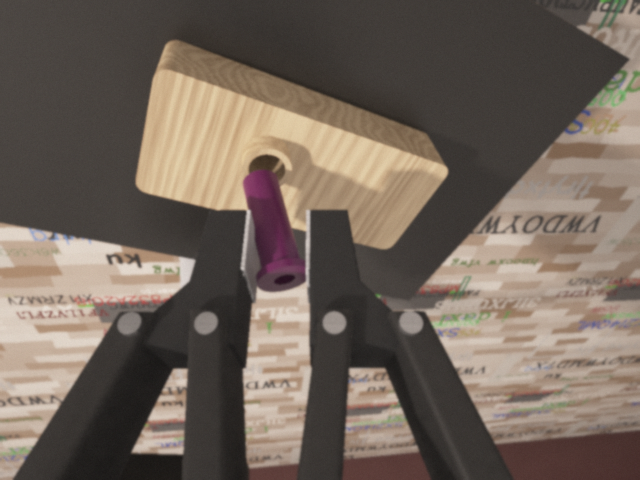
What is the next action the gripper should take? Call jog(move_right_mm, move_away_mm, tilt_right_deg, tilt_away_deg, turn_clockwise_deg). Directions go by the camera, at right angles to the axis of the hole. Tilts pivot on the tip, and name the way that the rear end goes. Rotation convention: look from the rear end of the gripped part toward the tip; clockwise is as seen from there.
jog(2.1, -2.0, -9, -14, 0)
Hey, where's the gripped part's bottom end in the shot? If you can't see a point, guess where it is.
[260, 181]
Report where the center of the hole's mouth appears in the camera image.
[267, 170]
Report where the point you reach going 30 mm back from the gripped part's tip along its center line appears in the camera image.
[283, 275]
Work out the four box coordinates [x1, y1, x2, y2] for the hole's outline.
[248, 154, 285, 185]
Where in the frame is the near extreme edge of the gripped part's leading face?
[260, 169]
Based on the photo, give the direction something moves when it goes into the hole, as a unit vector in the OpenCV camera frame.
[-0.12, -0.70, 0.70]
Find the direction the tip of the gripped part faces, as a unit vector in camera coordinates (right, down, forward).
[-0.26, -0.84, 0.48]
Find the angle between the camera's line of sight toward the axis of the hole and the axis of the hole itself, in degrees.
34.9 deg
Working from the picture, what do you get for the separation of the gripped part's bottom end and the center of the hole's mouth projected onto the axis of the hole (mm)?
2.6 mm
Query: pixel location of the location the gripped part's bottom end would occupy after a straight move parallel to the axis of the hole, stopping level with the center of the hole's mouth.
[260, 176]
